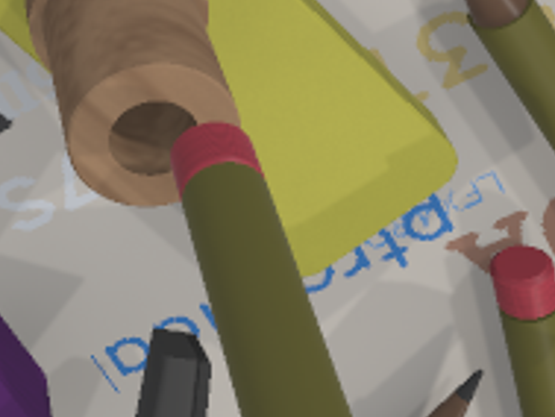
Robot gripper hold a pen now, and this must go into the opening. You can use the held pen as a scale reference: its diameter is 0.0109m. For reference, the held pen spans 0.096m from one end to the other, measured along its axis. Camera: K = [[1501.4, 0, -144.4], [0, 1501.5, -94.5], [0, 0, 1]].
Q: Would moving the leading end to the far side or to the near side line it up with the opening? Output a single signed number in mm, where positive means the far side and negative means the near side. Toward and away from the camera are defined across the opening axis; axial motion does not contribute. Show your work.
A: Leading end at [210, 151], opening at [153, 138]
Gap along the axis ≈ 9.1 mm
Pushed straight in, it lands at [196, 111]
Its miss has a component of 14.1 px to the near side
Scale that way ≈ 5.98 px/mm
Offset = 14.1 / 5.98 = 2.4 mm
=> 2.4
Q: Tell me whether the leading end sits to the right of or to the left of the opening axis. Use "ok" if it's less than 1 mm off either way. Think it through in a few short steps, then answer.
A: Leading end at [210, 151], opening at [153, 138]
Gap along the axis ≈ 9.1 mm
Pushed straight in, it lands at [196, 111]
Its miss has a component of 48.8 px right
Scale that way ≈ 7.39 px/mm
Offset = 48.8 / 7.39 = 6.6 mm
=> right
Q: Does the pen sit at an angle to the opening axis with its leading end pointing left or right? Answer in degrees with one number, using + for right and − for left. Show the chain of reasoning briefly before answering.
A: Leading end at [210, 151]
30 mm back along its center line: [261, 310]
If it were straight, that would be at [265, 308]
The difference has a component of 3.9 px left
At about 8.98 px/mm, that's 3.9 / 8.98 = 0.4 mm
Its tail end leans asin(0.4 / 30) = 1° that way, so its leading end points right
=> 1
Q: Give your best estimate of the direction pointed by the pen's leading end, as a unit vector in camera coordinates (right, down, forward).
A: [0.02, -0.45, 0.89]
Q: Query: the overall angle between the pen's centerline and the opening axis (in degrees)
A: 1
